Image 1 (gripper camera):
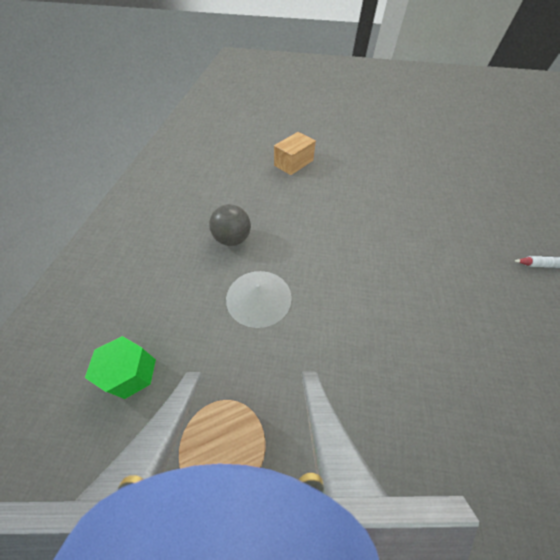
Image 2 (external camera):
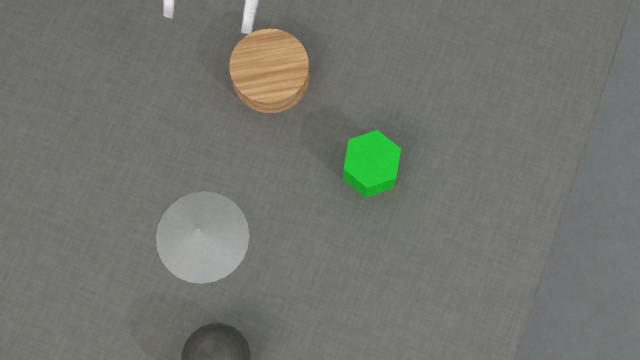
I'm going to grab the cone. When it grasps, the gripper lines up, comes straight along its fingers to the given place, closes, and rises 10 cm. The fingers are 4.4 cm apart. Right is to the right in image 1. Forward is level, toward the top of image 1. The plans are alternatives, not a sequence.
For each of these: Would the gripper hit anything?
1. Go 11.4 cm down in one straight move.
Yes.
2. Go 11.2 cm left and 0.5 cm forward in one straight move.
No.
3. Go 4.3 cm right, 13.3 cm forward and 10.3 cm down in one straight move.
No.
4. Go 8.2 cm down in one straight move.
No.
